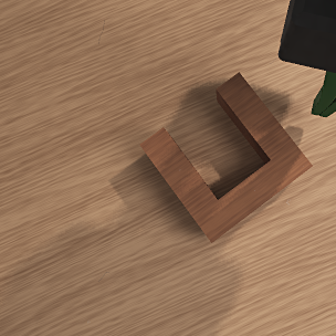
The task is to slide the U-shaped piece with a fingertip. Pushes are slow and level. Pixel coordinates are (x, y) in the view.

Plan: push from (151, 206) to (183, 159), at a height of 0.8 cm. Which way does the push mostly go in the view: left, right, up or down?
up

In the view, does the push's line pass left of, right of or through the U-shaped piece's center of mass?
Left of it

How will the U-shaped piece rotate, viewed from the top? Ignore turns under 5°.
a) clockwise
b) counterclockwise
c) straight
a
